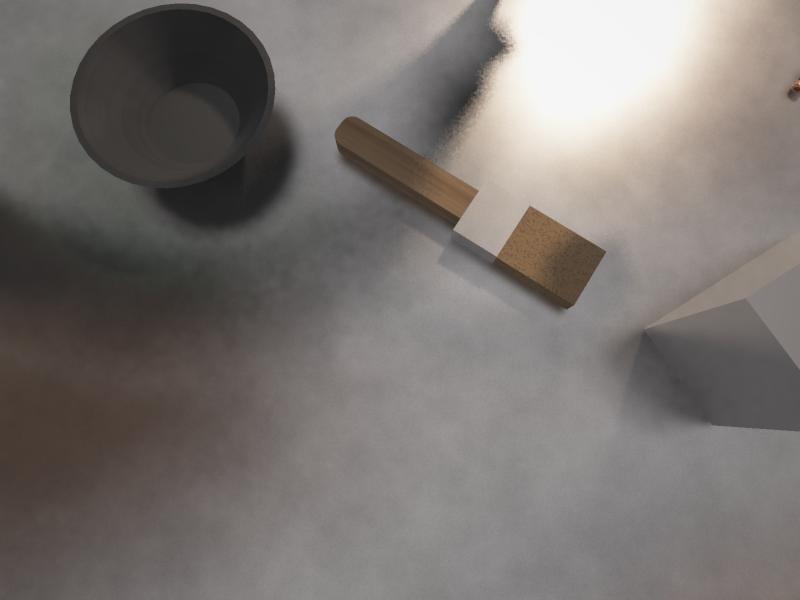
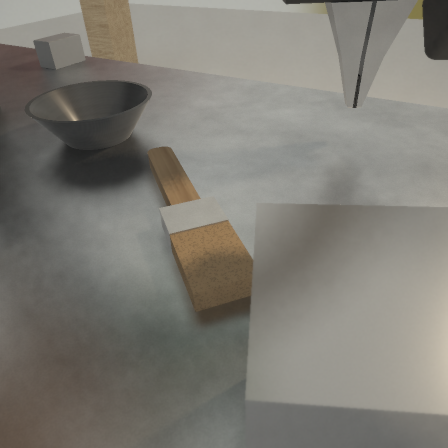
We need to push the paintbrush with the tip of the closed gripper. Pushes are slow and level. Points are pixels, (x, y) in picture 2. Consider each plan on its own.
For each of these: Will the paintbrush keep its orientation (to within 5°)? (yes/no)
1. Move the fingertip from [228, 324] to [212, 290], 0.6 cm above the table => yes
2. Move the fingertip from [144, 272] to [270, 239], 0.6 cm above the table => no
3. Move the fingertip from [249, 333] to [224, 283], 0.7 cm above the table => yes
